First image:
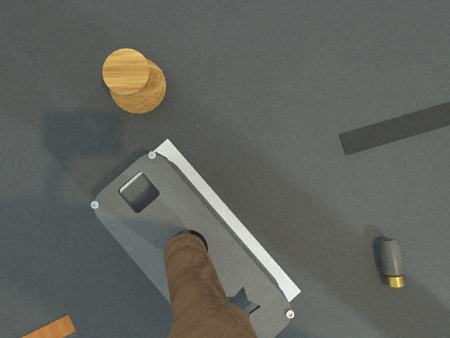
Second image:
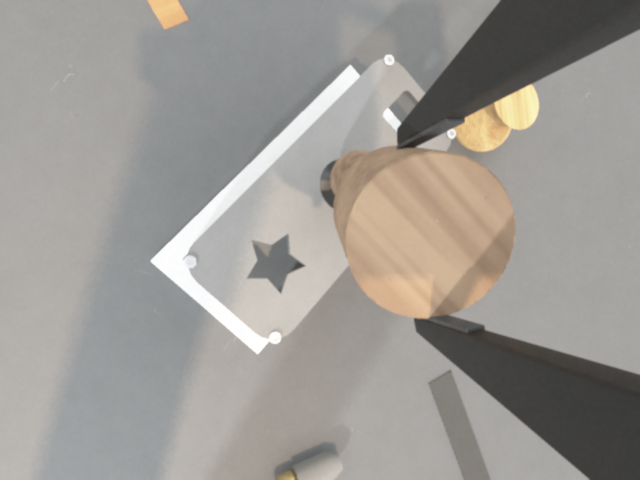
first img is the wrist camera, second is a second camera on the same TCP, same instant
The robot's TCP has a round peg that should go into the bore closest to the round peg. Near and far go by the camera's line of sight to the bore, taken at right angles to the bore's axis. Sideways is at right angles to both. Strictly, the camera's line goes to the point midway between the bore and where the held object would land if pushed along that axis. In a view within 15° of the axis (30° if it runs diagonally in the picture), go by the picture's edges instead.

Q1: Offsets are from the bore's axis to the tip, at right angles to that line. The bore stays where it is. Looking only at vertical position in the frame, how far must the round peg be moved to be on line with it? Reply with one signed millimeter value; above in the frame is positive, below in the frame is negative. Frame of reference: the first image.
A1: -1.4 mm

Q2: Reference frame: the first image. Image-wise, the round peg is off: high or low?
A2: High

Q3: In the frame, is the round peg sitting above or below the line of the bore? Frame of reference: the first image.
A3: Above

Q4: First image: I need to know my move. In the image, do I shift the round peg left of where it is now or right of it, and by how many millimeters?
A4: Right of it, 1.1 mm

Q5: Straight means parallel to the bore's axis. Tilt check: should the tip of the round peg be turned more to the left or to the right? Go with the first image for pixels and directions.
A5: right

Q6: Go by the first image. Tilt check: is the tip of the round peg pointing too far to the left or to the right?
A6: left

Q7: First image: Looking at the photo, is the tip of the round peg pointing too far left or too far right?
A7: It's pointing too far left.

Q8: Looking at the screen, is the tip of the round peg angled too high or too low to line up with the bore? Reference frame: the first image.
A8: Too high

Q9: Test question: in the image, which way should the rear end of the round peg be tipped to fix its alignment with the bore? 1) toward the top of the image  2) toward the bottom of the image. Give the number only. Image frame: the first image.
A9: 1
